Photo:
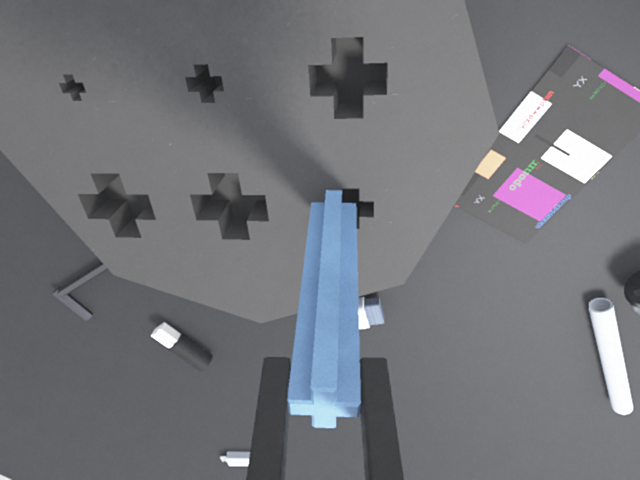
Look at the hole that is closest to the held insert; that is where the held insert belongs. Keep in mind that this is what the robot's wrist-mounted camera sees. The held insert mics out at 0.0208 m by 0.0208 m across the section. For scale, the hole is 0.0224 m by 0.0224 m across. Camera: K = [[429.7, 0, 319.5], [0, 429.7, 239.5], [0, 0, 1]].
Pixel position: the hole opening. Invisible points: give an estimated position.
(350, 209)
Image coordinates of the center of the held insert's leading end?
(333, 208)
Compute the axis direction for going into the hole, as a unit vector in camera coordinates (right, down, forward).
[0.11, -0.57, 0.81]
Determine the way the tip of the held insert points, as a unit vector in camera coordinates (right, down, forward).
[0.05, -0.62, 0.78]
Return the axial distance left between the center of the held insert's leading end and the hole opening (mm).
3.6 mm
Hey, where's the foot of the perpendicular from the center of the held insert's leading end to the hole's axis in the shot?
(349, 213)
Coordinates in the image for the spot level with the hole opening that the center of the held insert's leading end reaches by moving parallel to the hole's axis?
(334, 204)
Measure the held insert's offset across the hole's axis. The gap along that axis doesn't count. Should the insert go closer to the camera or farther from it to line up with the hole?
Farther
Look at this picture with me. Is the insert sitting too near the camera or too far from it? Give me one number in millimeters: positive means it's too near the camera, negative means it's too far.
+1.5 mm
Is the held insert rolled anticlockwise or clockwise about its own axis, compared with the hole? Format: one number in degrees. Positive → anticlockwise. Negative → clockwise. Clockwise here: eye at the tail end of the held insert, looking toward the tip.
-3
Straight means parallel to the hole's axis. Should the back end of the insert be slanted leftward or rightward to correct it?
It should be slanted leftward.
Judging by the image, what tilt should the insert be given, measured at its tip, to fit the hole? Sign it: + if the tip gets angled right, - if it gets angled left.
4°
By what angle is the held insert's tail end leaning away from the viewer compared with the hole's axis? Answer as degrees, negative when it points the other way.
3
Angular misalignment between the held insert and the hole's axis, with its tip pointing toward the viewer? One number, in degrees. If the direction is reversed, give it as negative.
3
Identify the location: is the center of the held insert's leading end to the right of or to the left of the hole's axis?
left
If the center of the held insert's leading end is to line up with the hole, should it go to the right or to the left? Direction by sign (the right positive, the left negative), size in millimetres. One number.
7.9
